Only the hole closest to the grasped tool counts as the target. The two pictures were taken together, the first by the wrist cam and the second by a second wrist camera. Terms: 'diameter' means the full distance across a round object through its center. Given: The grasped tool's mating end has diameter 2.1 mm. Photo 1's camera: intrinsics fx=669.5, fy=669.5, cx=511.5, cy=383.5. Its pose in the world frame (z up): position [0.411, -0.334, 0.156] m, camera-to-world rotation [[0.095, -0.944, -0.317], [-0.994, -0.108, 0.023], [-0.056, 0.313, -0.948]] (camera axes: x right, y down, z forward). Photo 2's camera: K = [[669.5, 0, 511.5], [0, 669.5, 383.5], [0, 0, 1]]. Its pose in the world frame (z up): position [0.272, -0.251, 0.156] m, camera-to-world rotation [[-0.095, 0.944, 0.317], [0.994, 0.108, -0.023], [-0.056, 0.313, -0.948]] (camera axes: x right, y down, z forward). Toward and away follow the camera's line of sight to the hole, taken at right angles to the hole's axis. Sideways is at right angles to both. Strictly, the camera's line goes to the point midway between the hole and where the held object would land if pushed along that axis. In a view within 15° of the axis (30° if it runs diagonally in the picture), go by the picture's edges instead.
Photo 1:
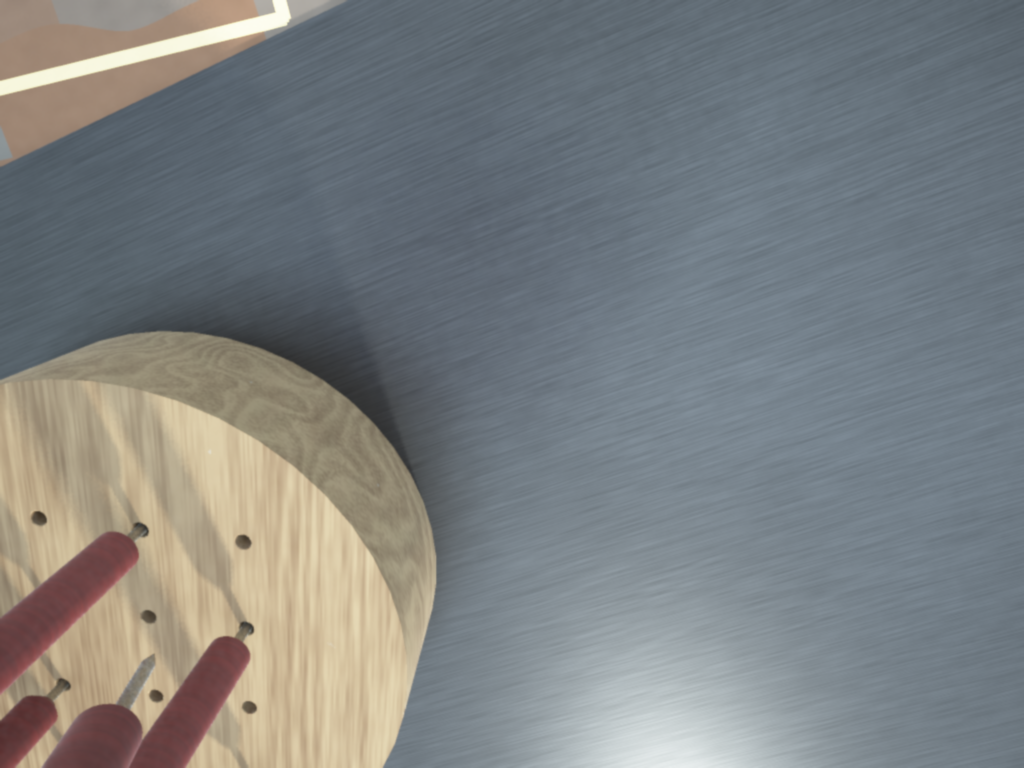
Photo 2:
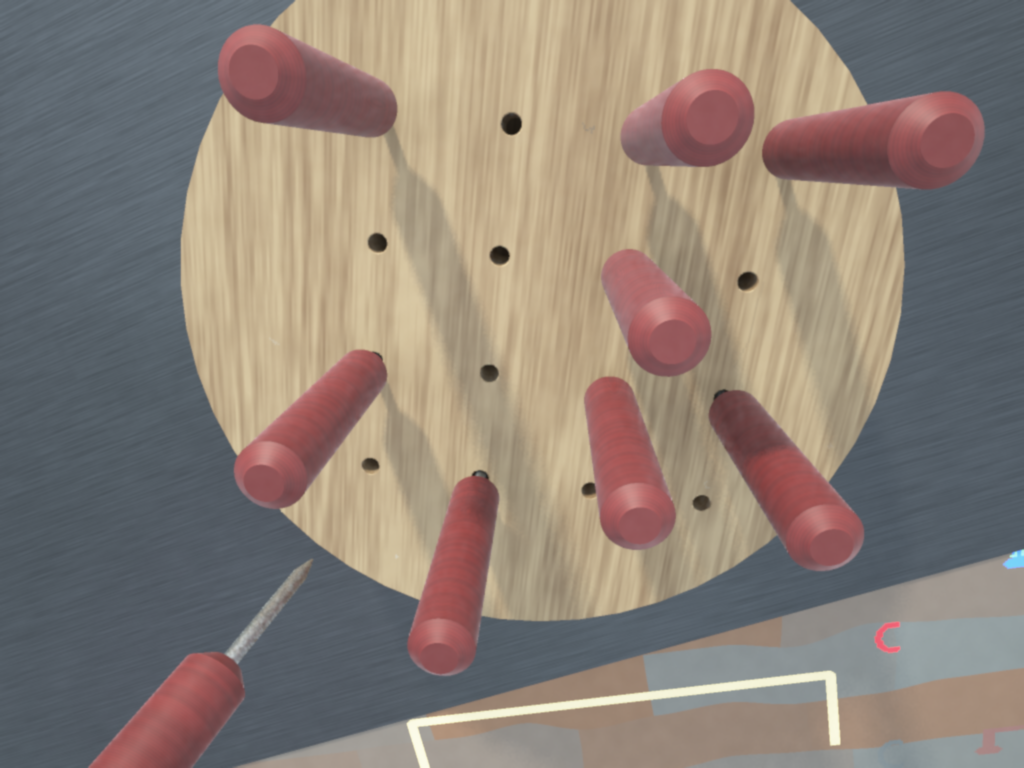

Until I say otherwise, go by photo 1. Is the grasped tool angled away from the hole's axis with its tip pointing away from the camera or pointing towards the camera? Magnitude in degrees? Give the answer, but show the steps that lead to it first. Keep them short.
If it were straight, the grasped tool would be seen about 49° from end-on
It's seen about 30° from end-on
Its tail end leans 49 - 30 = 19° towards the camera, so its tip points away from the camera
So: 19 deg away
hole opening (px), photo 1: x=242, y=542
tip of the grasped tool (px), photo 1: x=154, y=654
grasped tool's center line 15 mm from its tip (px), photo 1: x=121, y=708
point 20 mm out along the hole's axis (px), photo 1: x=193, y=602
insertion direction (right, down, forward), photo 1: [0.06, -0.31, 0.95]
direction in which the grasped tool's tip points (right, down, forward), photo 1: [-0.22, -0.11, 0.97]
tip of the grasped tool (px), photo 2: x=312, y=559
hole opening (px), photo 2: x=370, y=466
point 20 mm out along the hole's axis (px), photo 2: x=339, y=517
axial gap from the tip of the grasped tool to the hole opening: 32.8 mm
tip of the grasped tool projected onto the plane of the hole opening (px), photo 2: x=369, y=464
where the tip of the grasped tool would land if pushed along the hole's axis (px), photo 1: x=243, y=543
